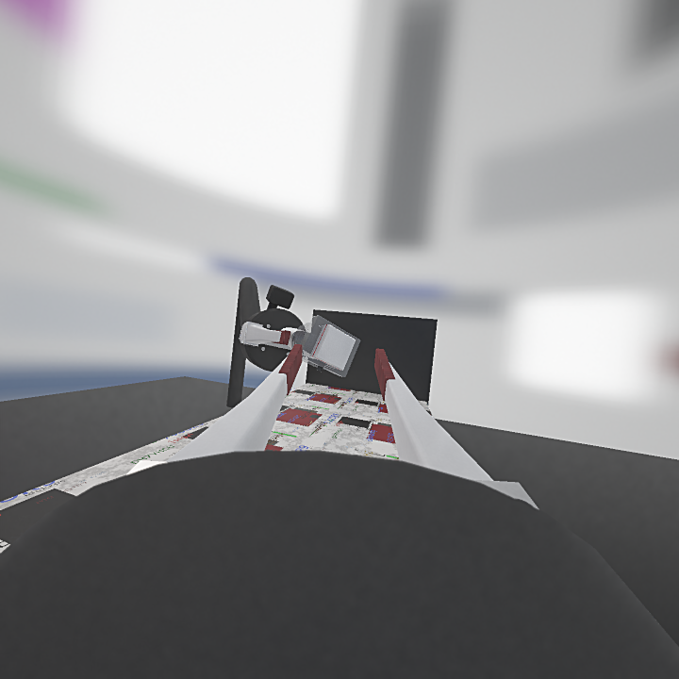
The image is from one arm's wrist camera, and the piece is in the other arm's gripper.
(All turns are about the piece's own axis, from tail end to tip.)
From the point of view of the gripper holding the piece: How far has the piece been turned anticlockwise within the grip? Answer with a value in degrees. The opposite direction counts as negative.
13.3

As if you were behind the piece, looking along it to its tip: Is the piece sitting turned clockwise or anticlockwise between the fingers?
anticlockwise

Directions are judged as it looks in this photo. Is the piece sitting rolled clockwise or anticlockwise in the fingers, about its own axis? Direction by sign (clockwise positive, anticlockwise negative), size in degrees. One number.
13.3

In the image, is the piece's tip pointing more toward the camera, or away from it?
toward
